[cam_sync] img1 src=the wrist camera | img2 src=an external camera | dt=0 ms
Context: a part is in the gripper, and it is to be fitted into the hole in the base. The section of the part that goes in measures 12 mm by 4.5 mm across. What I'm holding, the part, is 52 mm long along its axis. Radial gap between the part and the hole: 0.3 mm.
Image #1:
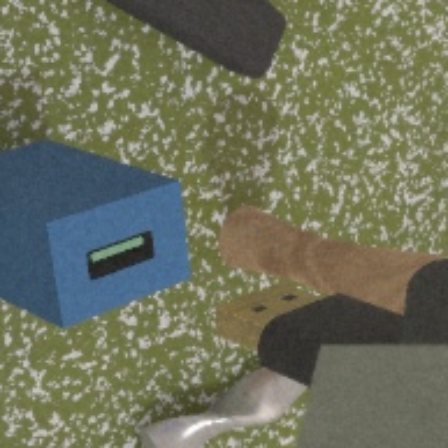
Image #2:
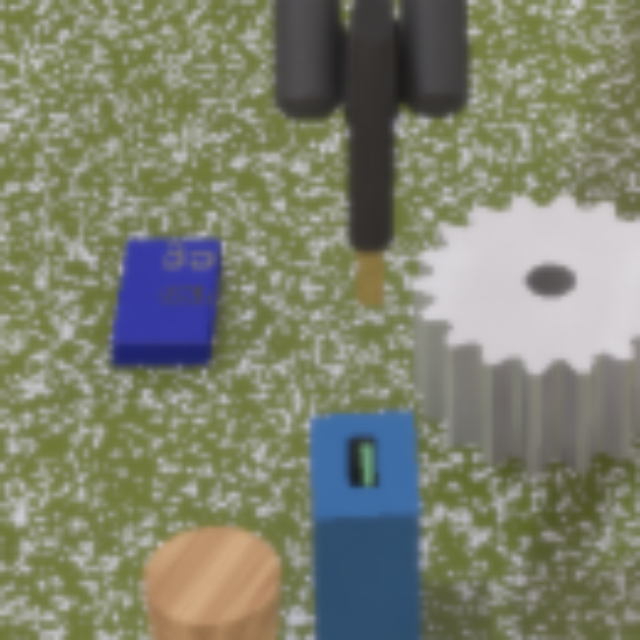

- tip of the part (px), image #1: [249, 308]
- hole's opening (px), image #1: [121, 255]
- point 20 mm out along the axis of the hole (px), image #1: [199, 285]
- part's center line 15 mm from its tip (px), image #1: [320, 336]
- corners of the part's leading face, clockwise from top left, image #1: [213, 305], [281, 281], [283, 310], [216, 335]
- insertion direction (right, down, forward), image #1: [-0.76, -0.22, 0.61]
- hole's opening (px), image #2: [362, 461]
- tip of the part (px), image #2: [369, 284]
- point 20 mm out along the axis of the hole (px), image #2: [360, 368]
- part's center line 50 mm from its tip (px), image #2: [372, 27]
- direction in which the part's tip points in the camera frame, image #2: [-0.03, 0.92, 0.39]
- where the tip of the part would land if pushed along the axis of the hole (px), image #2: [371, 449]
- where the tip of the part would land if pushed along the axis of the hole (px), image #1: [104, 250]
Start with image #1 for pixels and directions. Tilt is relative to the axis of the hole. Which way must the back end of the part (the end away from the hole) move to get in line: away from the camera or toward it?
Away from the camera
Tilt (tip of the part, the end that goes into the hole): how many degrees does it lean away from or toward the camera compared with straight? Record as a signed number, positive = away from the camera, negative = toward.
2°
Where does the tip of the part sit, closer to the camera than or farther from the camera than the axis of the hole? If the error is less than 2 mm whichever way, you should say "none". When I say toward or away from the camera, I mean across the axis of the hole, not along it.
closer
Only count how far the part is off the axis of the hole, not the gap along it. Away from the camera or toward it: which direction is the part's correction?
Away from the camera.
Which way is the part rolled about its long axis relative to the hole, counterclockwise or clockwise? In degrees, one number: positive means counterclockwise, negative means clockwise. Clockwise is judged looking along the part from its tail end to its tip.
-2
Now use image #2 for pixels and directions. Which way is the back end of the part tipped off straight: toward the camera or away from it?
The back end is tipped away from the camera.
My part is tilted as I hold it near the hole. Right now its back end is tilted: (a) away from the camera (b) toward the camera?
a
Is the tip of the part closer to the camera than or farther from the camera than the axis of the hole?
farther
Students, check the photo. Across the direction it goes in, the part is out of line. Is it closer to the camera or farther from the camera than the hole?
Farther
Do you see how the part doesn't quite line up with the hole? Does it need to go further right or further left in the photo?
It needs to go further left.
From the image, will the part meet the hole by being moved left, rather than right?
Yes
